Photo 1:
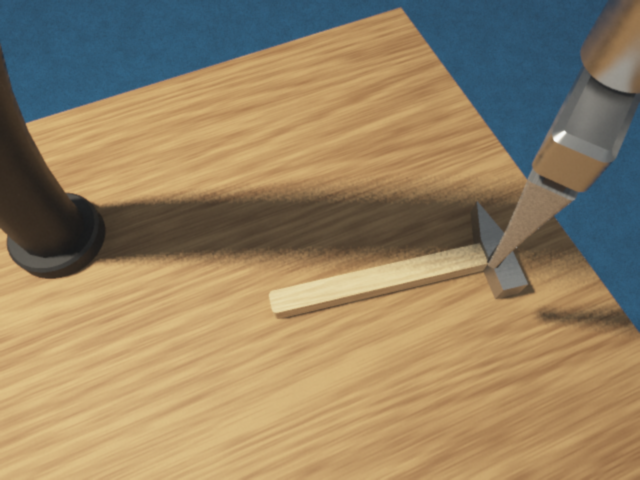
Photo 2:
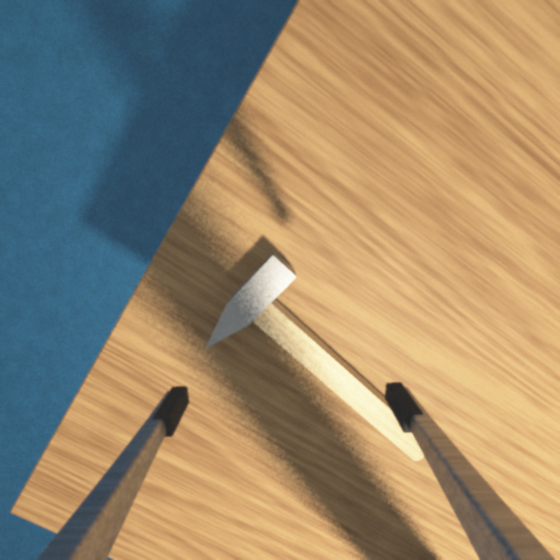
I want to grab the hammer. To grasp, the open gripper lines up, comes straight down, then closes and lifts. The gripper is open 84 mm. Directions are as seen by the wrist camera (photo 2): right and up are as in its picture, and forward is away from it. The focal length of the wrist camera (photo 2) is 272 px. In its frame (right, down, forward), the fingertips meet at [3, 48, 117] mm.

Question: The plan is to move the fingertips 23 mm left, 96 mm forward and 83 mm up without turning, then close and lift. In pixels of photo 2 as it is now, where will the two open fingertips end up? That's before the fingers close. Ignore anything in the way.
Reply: [200, 237] and [307, 234]

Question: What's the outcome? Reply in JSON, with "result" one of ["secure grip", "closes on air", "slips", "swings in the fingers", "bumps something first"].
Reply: {"result": "closes on air"}

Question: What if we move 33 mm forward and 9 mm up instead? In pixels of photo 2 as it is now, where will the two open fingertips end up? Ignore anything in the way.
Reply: [209, 352] and [361, 349]

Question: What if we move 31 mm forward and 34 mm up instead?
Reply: [208, 308] and [362, 304]

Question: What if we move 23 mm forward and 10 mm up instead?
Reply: [203, 356] and [367, 352]

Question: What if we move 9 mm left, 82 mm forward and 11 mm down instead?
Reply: [213, 361] and [328, 359]

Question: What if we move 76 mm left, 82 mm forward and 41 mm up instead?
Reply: [122, 291] and [236, 289]

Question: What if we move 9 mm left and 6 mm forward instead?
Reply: [174, 387] and [359, 384]

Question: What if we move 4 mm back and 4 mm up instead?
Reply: [185, 387] and [388, 383]

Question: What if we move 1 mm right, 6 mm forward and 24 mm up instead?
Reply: [195, 335] and [381, 331]
